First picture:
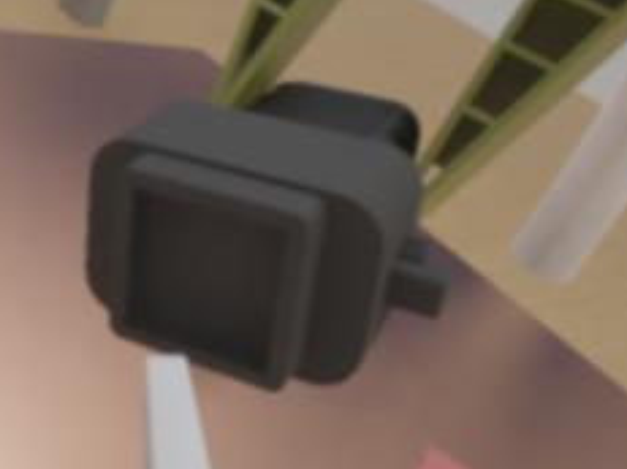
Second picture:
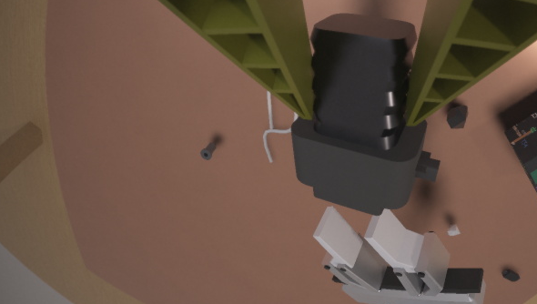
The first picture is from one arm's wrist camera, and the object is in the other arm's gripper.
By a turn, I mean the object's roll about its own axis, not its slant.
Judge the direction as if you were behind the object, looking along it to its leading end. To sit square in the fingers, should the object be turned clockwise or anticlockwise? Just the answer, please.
Anticlockwise
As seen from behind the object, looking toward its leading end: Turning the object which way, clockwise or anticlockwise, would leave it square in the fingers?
Anticlockwise
